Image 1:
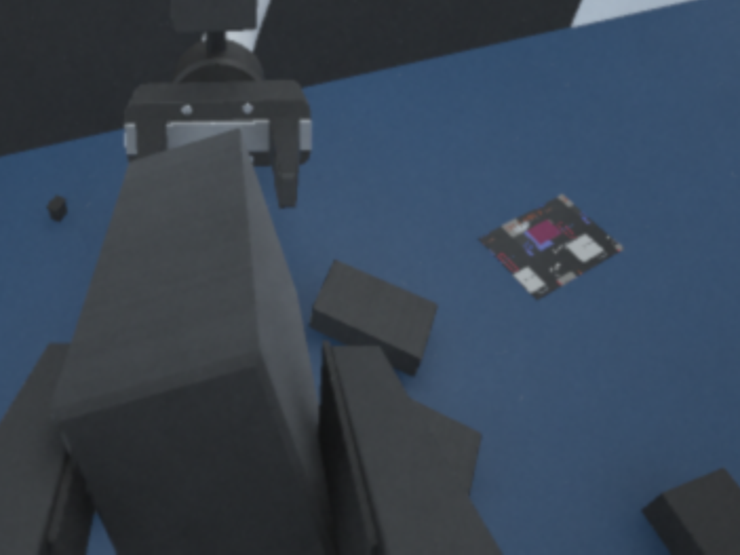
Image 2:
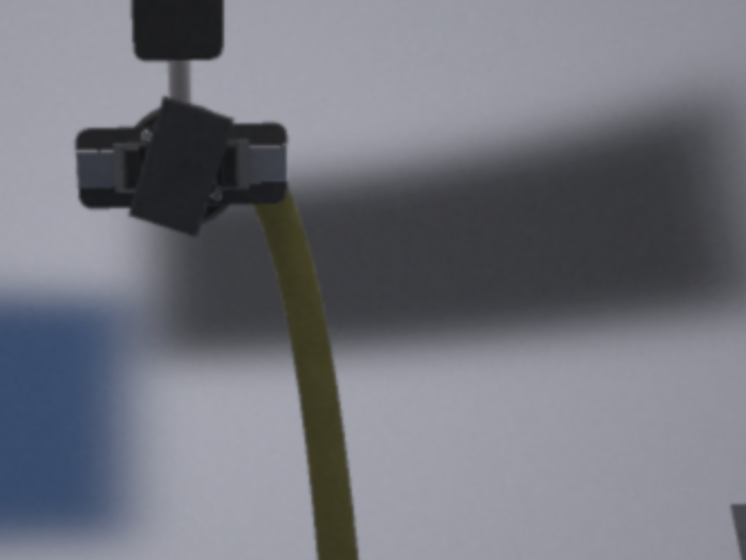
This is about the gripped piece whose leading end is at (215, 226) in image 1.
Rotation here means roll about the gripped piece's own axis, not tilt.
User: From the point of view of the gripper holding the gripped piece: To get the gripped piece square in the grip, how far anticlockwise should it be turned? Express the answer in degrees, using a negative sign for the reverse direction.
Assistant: -19
